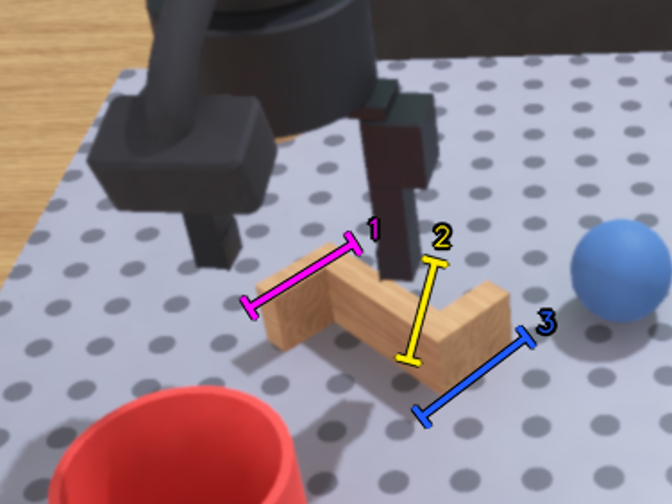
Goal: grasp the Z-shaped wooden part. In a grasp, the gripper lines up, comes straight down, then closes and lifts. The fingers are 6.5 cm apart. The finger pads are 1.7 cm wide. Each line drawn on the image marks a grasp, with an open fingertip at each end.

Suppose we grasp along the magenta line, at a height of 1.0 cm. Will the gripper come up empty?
Yes
